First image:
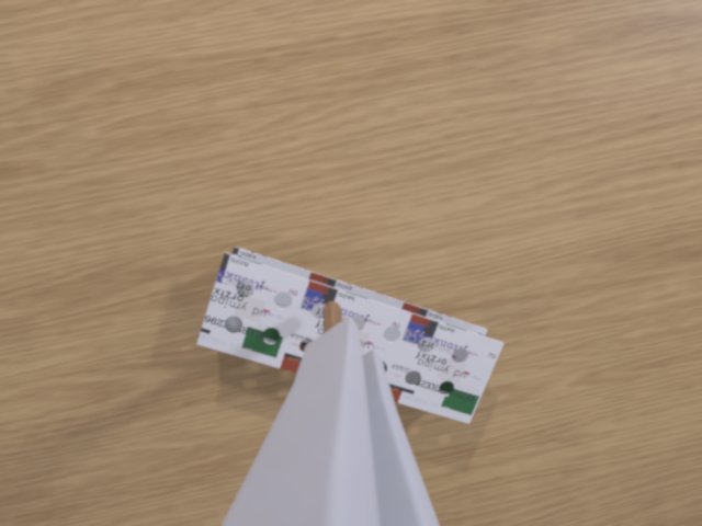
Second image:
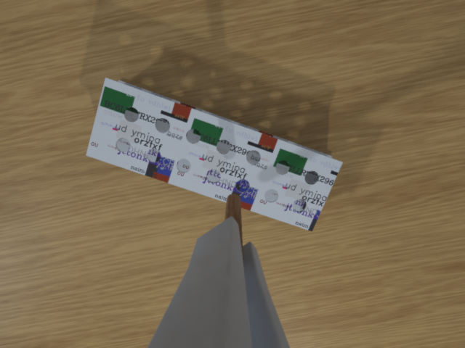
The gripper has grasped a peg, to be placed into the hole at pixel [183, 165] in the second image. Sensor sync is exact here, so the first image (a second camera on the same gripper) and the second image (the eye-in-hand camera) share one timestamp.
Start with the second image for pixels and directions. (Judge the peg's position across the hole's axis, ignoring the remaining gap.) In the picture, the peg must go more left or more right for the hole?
More left

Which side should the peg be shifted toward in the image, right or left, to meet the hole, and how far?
Left, 30 mm

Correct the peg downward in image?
No
